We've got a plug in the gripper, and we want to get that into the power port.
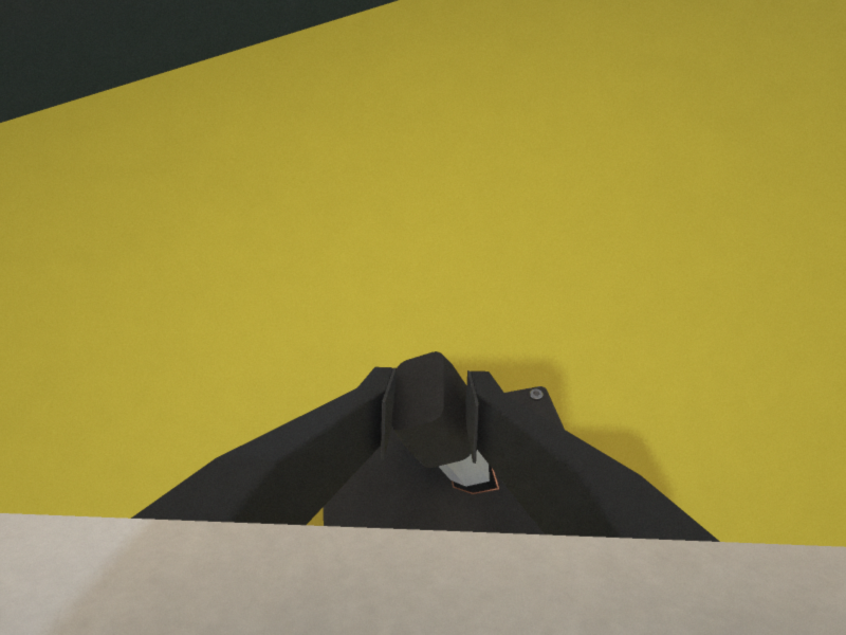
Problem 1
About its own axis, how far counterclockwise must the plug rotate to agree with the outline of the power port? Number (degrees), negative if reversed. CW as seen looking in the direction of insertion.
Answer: 11
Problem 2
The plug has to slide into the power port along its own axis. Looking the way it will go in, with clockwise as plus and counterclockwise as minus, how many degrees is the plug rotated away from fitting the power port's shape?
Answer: +11°
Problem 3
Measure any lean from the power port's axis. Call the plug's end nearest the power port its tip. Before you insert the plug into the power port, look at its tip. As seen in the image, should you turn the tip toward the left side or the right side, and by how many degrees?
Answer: The left side, 22 degrees
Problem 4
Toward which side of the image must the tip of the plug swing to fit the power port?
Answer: Left
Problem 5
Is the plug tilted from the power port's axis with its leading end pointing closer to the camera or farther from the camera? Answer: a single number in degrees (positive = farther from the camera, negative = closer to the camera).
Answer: 4
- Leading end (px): (468, 453)
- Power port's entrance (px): (469, 461)
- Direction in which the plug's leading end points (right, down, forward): [0.43, 0.66, 0.62]
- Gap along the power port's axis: 4.7 mm
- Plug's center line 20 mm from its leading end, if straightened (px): (467, 416)
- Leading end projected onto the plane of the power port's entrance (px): (469, 461)
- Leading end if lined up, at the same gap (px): (468, 453)
